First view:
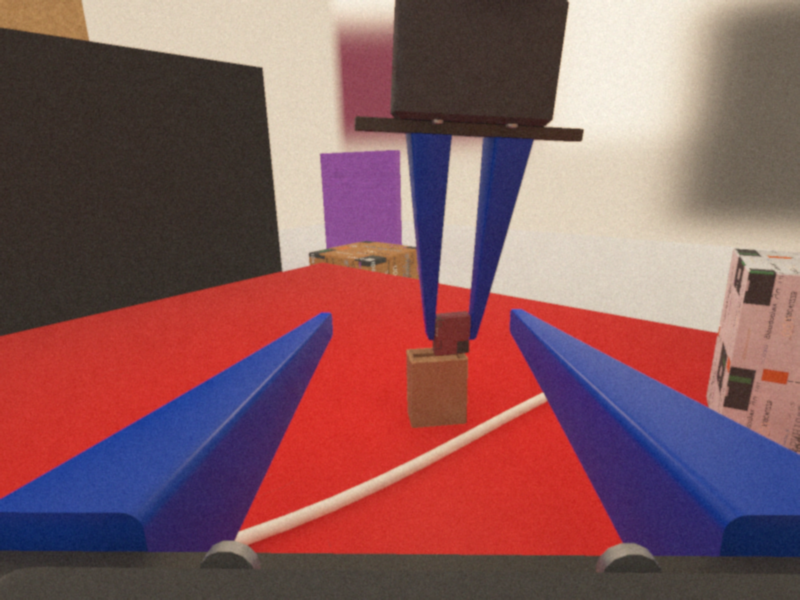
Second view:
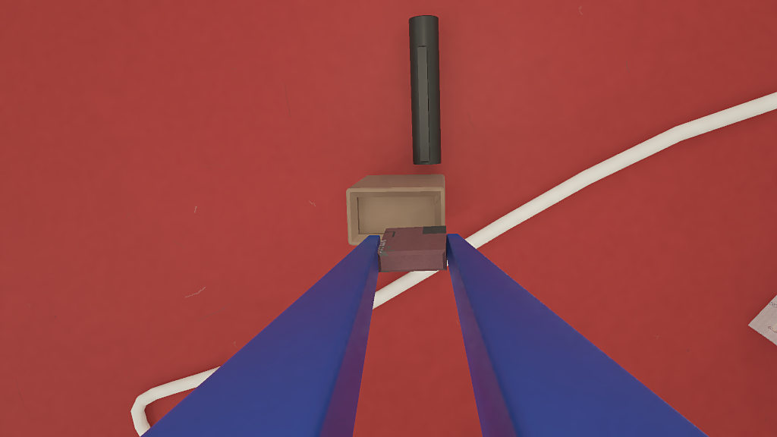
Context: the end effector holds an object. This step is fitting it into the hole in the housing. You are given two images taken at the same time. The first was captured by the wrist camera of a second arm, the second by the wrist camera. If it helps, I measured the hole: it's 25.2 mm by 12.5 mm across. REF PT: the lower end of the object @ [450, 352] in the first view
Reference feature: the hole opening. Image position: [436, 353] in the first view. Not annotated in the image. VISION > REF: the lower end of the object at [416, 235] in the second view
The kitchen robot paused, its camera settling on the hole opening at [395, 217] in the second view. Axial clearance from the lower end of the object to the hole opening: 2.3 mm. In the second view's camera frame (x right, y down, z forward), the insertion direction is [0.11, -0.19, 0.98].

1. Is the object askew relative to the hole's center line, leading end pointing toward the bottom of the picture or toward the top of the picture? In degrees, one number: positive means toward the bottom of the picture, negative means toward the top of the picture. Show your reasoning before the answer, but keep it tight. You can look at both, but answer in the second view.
Leading end at [416, 235]
20 mm back along its center line: [412, 257]
If it were straight, that would be at [412, 251]
The difference has a component of 6.6 px toward the bottom of the picture
At about 3.48 px/mm, that's 6.6 / 3.48 = 1.9 mm
Its tail end leans asin(1.9 / 20) = 5° that way, so its leading end points toward the top of the picture
Answer: -5
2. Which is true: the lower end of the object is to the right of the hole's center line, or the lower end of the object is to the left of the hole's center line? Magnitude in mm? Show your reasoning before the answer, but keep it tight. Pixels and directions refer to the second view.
Leading end at [416, 235], hole at [395, 217]
Gap along the axis ≈ 2.3 mm
Pushed straight in, it lands at [417, 233]
Its miss has a component of 21.8 px to the right
Scale that way ≈ 3.1 px/mm
Offset = 21.8 / 3.1 = 7.0 mm
Answer: 7.0 mm right
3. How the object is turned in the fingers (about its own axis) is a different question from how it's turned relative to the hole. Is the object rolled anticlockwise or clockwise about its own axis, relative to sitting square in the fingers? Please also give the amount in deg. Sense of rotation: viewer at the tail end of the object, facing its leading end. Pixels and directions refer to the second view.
3 degrees anticlockwise
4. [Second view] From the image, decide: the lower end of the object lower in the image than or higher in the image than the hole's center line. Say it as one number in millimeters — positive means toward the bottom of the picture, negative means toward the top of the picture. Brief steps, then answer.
Leading end at [416, 235], hole at [395, 217]
Gap along the axis ≈ 2.3 mm
Pushed straight in, it lands at [417, 233]
Its miss has a component of 16.1 px toward the bottom of the picture
Scale that way ≈ 3.04 px/mm
Offset = 16.1 / 3.04 = 5.3 mm
Answer: +5.3
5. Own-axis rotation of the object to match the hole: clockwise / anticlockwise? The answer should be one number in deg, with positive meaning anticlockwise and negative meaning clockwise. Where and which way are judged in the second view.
-3
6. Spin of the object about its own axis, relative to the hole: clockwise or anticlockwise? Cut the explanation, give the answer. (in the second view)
anticlockwise
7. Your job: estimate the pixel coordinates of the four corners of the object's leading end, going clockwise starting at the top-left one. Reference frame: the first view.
[434, 352], [464, 349], [466, 353], [436, 356]
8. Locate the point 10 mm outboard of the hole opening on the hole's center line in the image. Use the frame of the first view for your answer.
[436, 337]
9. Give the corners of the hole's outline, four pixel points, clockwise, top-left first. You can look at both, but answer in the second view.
[355, 198], [434, 197], [434, 235], [357, 235]
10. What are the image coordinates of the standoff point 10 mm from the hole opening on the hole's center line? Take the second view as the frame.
[392, 223]
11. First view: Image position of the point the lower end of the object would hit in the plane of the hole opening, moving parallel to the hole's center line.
[450, 356]
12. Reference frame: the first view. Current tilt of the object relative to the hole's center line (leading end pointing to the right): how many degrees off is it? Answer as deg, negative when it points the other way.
-1
